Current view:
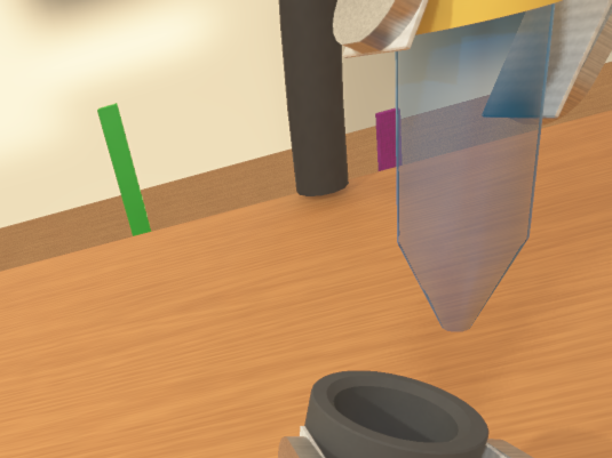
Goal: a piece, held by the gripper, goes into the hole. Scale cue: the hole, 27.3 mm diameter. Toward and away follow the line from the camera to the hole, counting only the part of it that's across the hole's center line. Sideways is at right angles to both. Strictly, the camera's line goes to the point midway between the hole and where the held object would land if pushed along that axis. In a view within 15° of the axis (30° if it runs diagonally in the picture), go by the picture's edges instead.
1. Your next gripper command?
Tilt the piece's rear end 11° to the right and 13° away from the viewer, pivoting on its tip. Move the piece 8 mm to the left and 19 mm toward the viewer. Then slide it straight in.
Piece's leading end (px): [455, 325]
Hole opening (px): [395, 405]
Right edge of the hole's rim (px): [460, 423]
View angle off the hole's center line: 65°
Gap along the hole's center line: 16 mm
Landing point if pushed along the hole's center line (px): [438, 385]
